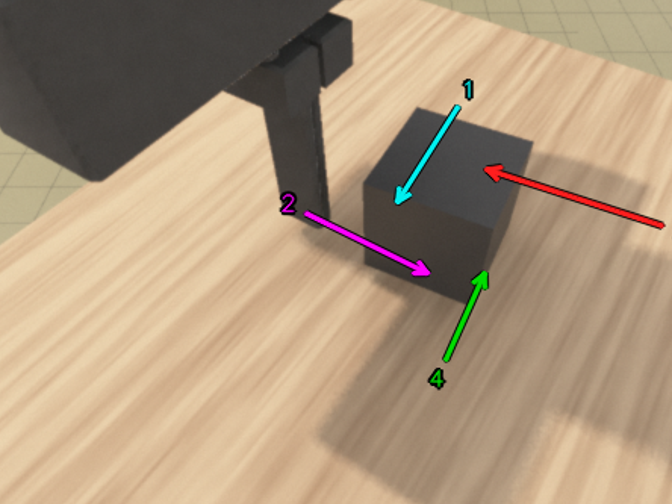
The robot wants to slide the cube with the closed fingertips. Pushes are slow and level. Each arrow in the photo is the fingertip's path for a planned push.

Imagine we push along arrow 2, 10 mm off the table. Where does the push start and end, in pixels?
From [306, 213] to [427, 273]

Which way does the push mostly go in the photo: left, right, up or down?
right

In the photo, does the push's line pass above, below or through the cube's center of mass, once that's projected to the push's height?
Below it

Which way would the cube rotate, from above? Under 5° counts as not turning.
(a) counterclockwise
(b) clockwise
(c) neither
a
